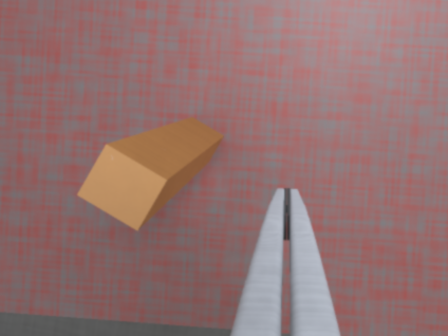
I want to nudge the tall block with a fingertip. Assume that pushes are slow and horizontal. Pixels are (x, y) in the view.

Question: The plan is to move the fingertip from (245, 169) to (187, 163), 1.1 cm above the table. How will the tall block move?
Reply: It slides, and turns clockwise by about 45° (seen from above).
